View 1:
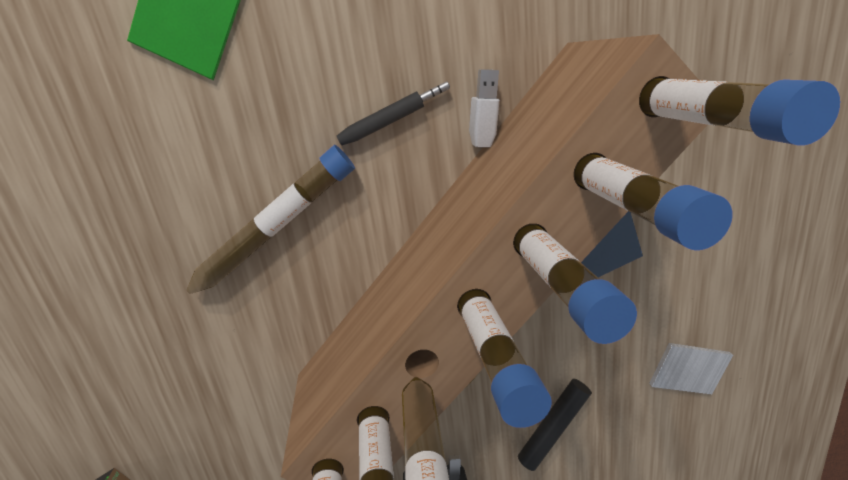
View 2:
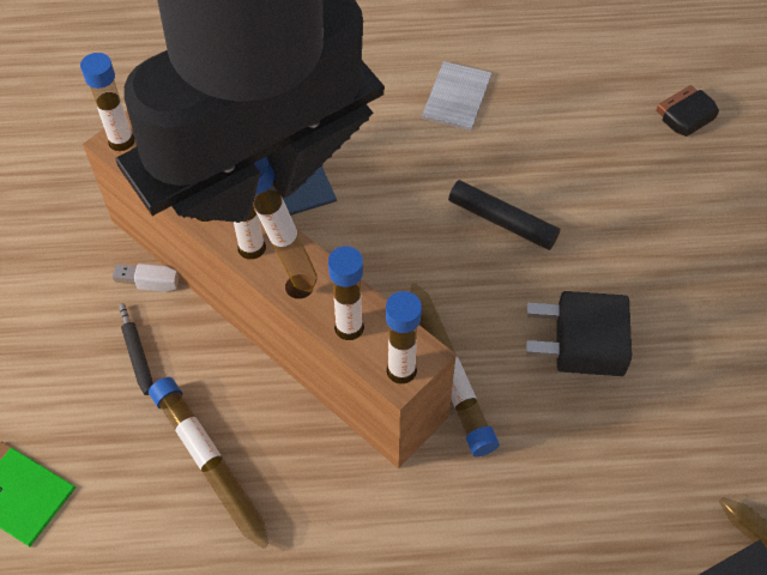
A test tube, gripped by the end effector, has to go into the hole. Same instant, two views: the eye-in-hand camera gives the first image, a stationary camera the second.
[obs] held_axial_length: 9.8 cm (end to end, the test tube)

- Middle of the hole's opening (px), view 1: (422, 363)
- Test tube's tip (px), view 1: (415, 380)
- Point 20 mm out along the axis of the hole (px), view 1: (430, 399)
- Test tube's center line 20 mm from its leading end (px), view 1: (419, 410)
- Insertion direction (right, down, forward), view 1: [-0.14, -0.35, 0.93]
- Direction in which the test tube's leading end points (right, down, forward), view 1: [-0.07, -0.21, 0.98]
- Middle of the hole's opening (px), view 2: (299, 286)
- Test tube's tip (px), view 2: (309, 289)
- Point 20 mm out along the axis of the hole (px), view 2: (296, 262)
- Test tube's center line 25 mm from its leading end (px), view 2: (296, 262)
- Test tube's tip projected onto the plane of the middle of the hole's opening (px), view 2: (310, 292)
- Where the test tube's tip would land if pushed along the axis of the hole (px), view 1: (415, 375)
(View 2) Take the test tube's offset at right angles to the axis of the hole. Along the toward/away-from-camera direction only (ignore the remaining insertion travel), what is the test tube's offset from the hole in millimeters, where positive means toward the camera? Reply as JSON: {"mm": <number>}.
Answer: {"mm": 3.8}
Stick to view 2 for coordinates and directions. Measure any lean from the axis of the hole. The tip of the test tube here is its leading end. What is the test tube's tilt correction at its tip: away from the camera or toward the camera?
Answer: The tip needs 2.0° toward the camera.
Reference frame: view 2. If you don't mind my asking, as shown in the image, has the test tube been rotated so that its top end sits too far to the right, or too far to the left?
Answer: Its top end sits 9.7° too far to the left.
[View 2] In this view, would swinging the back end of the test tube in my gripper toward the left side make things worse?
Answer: Yes
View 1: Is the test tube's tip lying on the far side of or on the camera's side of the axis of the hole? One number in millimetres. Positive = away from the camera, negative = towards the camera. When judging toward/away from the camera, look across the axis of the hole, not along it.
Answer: +4.6
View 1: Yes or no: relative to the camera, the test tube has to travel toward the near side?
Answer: Yes
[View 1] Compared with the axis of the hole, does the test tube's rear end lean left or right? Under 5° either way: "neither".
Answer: neither
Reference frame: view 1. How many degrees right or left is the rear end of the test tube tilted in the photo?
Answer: 2.3° left.
